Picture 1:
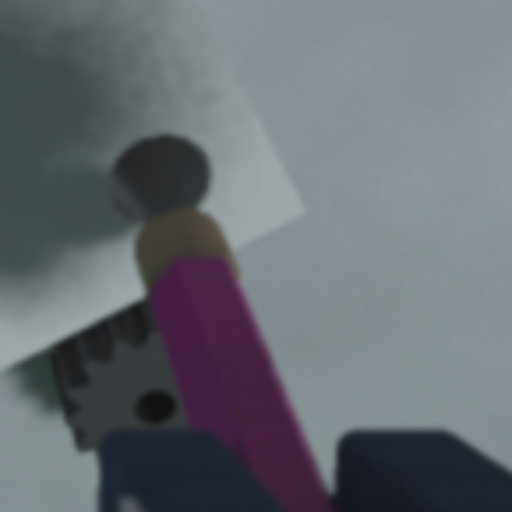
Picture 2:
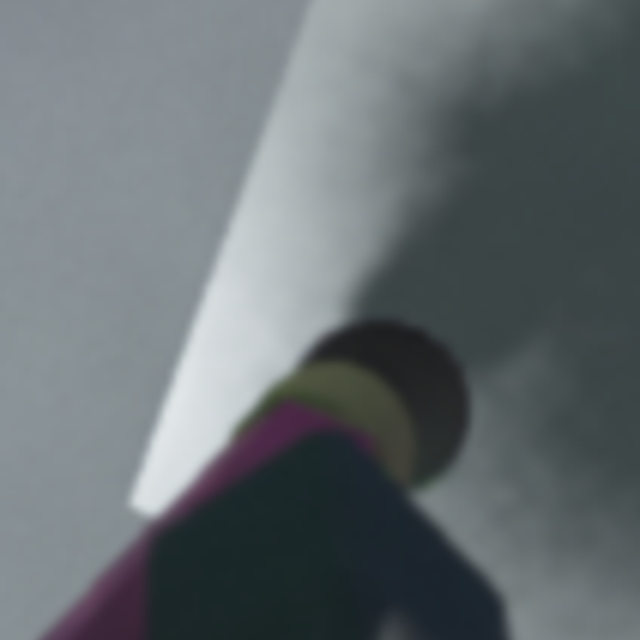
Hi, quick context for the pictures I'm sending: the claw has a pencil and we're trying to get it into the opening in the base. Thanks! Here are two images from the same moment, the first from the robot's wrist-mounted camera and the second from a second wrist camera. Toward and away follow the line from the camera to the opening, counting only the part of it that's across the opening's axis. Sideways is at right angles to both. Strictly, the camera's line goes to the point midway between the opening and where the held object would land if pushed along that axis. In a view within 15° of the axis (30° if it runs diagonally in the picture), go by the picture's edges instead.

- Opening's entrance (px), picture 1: (159, 182)
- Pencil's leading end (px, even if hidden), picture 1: (176, 241)
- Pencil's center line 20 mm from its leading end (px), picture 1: (223, 367)
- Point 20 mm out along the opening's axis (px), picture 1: (204, 275)
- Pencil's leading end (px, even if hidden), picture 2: (336, 440)
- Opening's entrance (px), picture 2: (380, 411)
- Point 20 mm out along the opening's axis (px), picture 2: (325, 542)
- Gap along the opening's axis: 10 mm
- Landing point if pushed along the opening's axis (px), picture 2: (361, 383)
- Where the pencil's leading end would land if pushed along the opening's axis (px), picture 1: (157, 198)

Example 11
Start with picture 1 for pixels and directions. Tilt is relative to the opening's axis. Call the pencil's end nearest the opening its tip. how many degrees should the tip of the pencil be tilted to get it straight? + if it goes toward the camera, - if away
-5°

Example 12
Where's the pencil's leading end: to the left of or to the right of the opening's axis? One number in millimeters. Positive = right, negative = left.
-1

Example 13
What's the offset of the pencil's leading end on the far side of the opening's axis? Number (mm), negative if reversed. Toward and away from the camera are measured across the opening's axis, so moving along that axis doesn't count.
+2
